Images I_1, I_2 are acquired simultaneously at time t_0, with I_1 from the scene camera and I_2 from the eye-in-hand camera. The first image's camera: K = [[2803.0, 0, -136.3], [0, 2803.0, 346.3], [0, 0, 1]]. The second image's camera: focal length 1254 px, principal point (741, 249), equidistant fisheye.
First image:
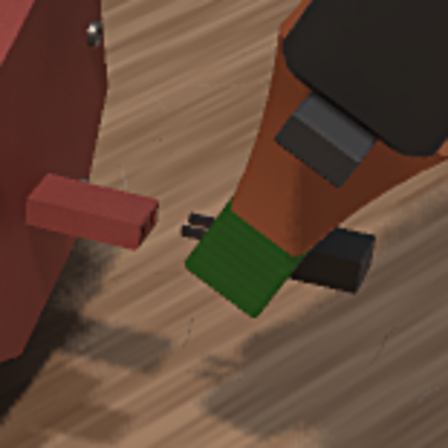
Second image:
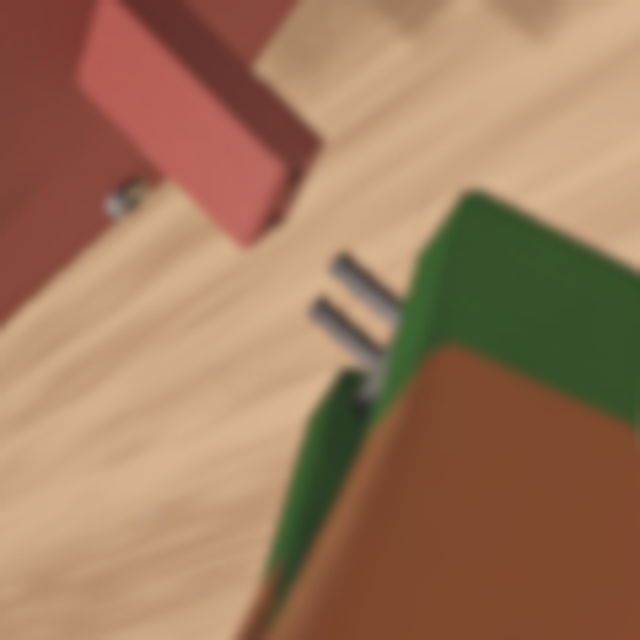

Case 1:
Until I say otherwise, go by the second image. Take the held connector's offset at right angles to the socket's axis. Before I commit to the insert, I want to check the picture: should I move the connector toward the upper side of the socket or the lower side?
Move it toward the upper side in the picture.
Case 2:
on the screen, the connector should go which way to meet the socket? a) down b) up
b
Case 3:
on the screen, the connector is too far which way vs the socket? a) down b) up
a
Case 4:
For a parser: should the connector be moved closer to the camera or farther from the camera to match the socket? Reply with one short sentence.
It should be moved farther from the camera.
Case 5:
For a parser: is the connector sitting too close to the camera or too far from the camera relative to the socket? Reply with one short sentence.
It is too close to the camera.
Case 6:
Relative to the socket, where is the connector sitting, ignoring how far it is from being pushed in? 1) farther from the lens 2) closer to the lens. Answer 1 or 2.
2
